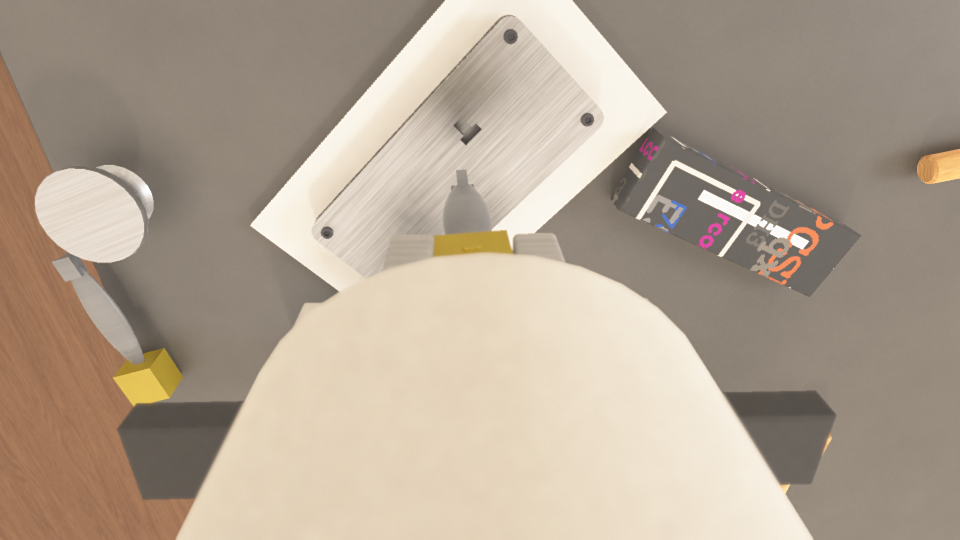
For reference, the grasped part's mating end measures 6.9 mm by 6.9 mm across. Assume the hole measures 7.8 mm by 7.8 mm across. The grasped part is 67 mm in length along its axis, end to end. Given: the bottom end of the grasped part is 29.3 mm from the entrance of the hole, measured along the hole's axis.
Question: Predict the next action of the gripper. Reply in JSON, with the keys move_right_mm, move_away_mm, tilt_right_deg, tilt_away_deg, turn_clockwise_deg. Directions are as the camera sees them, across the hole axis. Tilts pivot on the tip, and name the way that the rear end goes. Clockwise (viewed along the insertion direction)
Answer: {"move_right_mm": 2.6, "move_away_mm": -7.6, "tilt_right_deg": -1, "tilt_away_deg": -1, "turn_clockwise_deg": -42}
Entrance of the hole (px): (465, 129)
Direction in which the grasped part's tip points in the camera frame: [-0.07, -0.48, 0.87]
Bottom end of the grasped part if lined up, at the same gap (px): (468, 154)
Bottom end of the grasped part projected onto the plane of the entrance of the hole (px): (460, 152)
